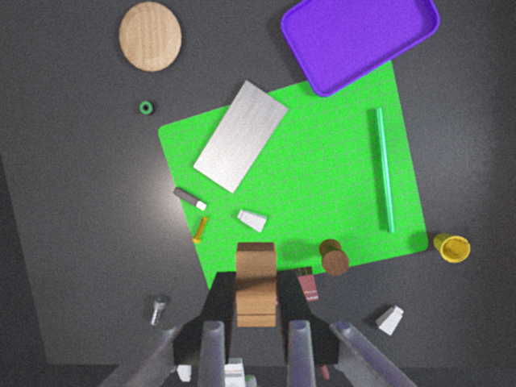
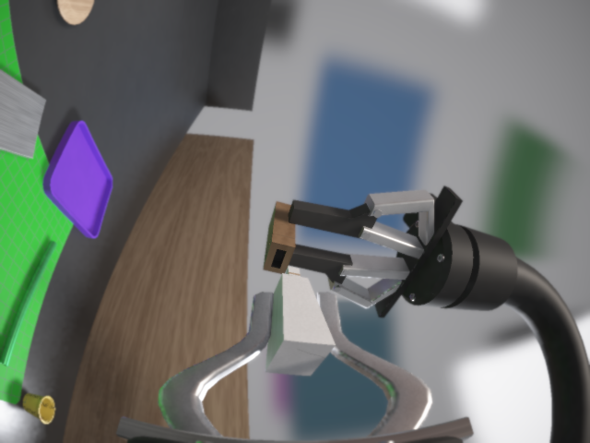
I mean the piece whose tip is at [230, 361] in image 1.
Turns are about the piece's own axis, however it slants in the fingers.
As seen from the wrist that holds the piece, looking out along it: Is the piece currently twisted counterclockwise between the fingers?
No
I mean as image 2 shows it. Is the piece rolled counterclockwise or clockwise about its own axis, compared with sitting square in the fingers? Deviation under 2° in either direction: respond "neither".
Clockwise
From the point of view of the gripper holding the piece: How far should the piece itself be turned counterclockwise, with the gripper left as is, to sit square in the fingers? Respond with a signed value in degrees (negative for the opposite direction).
20
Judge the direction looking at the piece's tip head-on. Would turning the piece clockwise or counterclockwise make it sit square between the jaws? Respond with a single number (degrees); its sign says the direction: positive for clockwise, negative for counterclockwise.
20
